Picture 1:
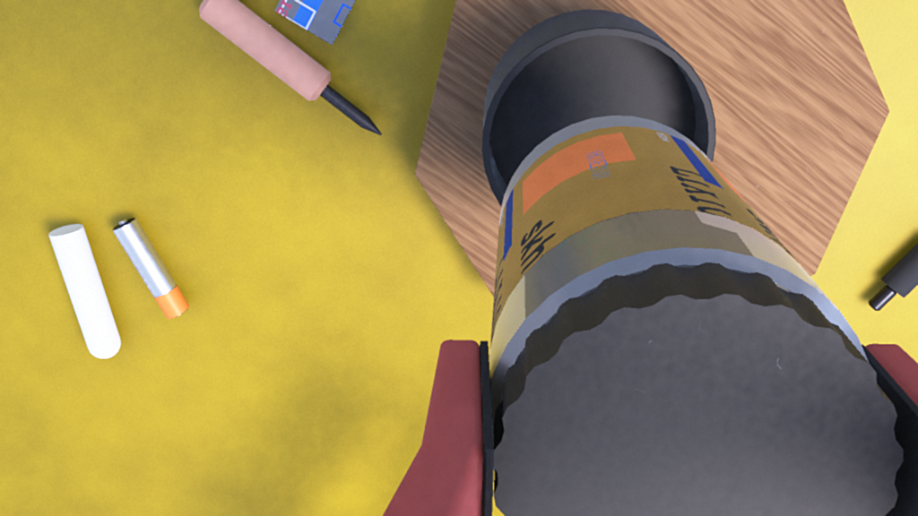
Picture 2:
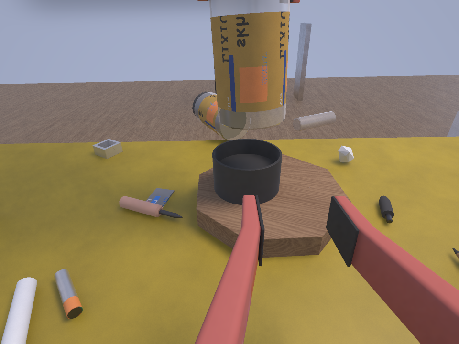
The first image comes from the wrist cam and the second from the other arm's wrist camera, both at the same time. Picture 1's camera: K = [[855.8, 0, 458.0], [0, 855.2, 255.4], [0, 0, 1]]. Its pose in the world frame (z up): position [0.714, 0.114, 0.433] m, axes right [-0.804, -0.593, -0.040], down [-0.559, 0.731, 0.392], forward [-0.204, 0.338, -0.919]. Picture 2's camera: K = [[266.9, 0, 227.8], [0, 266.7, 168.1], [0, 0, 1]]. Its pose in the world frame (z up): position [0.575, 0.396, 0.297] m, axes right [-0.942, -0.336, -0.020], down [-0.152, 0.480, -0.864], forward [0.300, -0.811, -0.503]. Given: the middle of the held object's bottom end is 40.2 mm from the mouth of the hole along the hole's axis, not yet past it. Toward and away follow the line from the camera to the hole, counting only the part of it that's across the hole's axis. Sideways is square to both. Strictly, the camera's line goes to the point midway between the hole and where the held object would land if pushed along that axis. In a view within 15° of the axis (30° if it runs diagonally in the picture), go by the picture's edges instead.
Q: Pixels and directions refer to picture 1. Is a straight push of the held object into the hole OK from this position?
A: No. Swing the held object's tail end 3 degrees further from the camera, pivoting on its leading end. Move the held object 4 mm to the right and 10 mm nearer to the camera. Then slide it straight in.
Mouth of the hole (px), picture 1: (598, 146)
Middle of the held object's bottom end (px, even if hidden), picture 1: (611, 225)
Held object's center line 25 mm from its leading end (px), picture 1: (621, 257)
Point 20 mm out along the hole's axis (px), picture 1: (605, 164)
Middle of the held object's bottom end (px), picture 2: (251, 119)
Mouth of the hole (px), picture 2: (246, 152)
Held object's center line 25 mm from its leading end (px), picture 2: (251, 92)
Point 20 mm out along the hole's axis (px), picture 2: (247, 134)
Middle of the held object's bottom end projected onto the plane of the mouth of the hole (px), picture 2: (250, 157)
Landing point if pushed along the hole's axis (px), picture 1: (595, 180)
